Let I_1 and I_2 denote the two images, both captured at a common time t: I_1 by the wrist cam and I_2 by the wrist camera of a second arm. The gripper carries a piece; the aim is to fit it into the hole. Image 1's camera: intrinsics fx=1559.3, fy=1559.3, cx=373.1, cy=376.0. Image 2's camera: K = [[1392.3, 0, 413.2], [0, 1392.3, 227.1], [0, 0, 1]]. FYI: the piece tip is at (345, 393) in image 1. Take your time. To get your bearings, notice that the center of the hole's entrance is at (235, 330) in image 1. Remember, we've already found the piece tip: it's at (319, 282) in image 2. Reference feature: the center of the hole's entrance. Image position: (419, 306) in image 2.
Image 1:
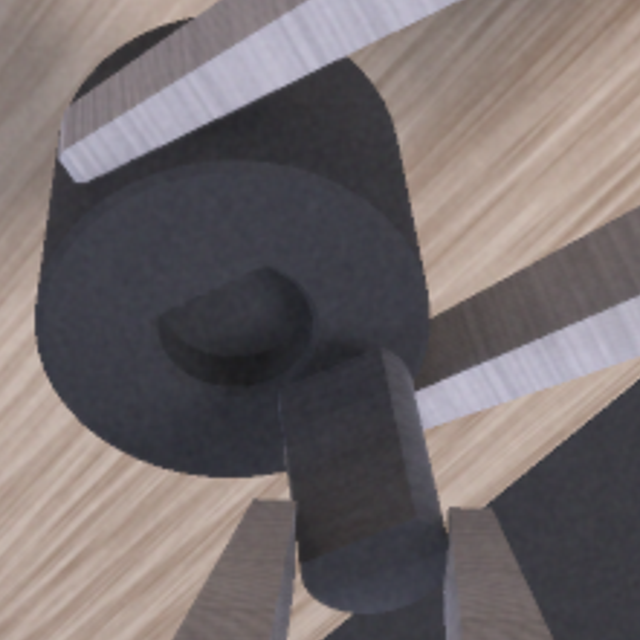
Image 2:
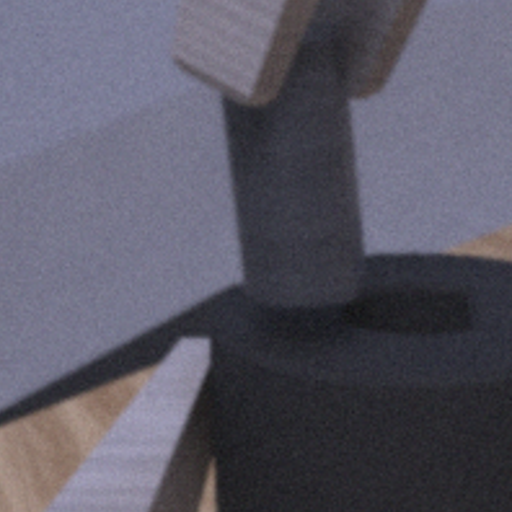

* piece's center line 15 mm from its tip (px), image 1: (360, 478)
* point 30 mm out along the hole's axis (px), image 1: (240, 491)
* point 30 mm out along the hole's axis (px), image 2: (420, 63)
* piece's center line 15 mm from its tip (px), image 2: (305, 155)
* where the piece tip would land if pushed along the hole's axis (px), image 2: (320, 330)
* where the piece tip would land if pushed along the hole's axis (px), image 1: (341, 364)
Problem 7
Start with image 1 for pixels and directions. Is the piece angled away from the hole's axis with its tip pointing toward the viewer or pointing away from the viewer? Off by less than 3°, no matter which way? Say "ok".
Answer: toward
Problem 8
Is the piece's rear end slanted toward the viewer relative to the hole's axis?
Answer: no
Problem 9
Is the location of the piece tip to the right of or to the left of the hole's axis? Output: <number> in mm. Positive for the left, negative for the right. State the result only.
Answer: -13.2
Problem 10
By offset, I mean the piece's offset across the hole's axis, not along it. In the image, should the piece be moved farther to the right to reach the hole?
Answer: No
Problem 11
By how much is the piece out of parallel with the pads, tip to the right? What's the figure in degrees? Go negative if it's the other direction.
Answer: -10
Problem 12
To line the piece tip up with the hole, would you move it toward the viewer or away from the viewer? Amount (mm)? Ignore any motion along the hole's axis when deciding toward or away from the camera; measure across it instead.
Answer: 6.8 mm toward
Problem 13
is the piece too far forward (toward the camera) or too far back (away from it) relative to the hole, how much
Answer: too far back, 6.8 mm
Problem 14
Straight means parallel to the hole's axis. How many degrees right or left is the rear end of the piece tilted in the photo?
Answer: 3° right.
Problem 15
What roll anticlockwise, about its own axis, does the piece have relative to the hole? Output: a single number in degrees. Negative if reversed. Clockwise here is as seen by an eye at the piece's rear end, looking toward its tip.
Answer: -2
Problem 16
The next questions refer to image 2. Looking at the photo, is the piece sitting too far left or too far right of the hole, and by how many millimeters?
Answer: Too far left, 11.9 mm
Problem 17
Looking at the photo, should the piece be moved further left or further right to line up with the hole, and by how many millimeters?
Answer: Further right, 11.9 mm
